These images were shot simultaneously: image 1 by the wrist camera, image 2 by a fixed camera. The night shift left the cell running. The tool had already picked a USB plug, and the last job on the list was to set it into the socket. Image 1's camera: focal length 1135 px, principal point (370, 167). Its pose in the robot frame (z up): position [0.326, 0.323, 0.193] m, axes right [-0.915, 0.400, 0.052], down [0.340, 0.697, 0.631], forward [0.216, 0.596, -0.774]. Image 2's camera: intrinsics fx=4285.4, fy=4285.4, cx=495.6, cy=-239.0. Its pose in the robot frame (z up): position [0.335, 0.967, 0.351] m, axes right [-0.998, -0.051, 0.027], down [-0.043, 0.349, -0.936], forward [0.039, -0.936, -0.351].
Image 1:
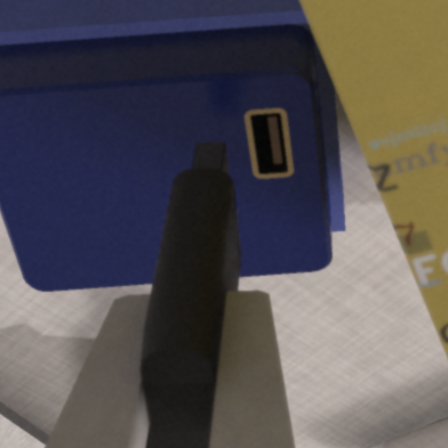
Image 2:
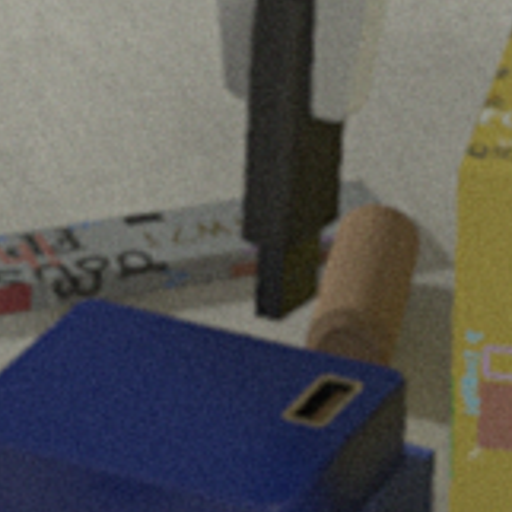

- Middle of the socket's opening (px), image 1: (269, 144)
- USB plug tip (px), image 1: (214, 174)
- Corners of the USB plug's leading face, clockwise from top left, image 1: (195, 141), (225, 140), (232, 206), (203, 207)
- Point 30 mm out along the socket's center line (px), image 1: (266, 273)
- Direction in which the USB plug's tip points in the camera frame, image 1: [-0.04, -0.55, 0.84]
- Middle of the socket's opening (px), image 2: (323, 400)
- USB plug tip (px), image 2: (286, 307)
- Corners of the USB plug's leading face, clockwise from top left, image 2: (252, 317), (292, 291), (319, 297), (280, 324)
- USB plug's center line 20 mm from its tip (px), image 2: (293, 177)
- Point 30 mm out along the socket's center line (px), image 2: (325, 213)
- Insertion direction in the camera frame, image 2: [-0.03, 0.94, 0.35]
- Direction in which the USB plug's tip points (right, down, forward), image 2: [-0.06, 0.97, 0.25]
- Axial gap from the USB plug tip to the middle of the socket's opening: 11 mm
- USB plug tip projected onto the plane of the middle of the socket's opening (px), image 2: (285, 377)
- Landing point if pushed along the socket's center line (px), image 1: (218, 129)
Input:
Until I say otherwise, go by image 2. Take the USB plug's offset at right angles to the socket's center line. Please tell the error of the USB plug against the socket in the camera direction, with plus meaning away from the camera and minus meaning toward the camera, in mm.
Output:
+7 mm
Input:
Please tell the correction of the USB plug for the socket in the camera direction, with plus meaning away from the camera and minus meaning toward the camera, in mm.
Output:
-7 mm
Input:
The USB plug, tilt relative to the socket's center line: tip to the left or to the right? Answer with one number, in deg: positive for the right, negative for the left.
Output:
-2
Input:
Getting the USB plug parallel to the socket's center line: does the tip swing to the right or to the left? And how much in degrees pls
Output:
2° right
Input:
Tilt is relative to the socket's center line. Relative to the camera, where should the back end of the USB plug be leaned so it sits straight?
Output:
Toward the camera
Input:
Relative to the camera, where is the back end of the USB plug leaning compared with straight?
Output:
Away from the camera
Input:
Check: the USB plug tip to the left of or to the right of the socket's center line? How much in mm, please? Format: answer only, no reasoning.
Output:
5 mm left
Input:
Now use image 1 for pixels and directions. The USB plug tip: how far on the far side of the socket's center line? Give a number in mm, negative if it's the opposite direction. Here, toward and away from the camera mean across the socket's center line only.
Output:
-2
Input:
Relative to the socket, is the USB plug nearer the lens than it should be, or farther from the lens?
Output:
Nearer
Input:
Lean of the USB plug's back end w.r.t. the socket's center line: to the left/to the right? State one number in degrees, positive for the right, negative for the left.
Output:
-2
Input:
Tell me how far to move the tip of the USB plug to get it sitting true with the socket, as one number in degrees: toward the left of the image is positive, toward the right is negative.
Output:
2°
